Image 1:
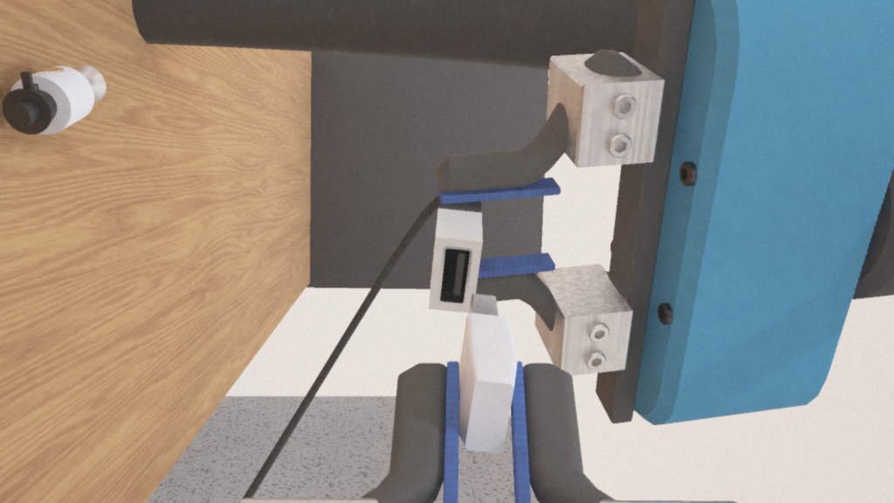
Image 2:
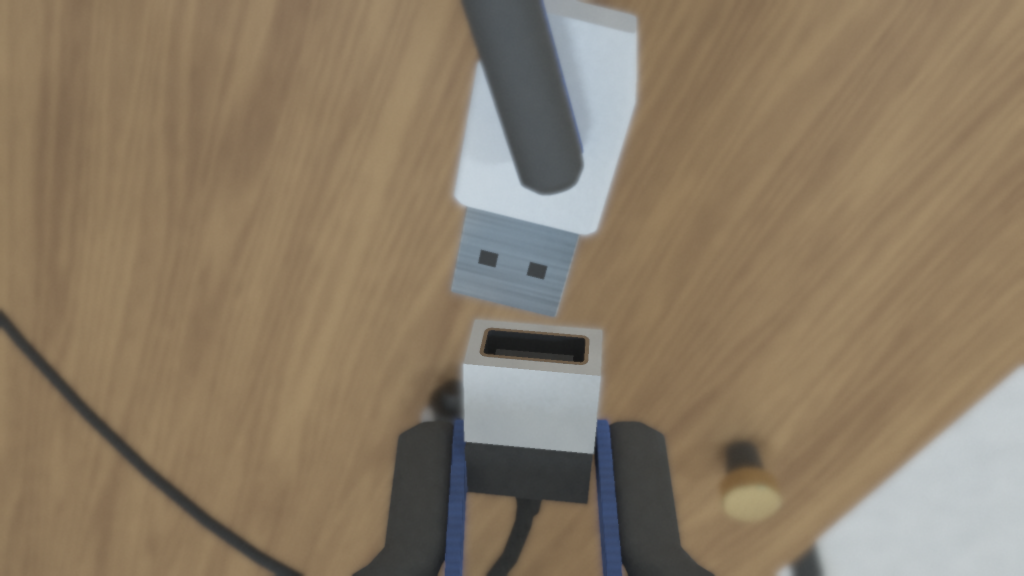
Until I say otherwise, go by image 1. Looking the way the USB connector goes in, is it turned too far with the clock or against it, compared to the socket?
With it

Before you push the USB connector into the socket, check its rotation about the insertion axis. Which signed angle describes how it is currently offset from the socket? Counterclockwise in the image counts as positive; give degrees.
-2°

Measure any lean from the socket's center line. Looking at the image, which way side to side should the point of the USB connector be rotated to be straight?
Right

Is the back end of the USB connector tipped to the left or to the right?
right

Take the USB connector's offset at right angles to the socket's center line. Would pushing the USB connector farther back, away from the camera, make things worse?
Yes

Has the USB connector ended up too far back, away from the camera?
Yes

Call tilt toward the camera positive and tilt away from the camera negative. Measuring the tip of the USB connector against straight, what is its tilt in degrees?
-10°

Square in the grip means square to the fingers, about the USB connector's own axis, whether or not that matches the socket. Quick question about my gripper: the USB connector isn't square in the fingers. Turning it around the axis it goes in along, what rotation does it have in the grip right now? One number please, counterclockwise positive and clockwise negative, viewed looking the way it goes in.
-8°

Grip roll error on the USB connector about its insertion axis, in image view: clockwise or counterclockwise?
clockwise

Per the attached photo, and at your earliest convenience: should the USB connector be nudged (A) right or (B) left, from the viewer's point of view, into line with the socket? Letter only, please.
B
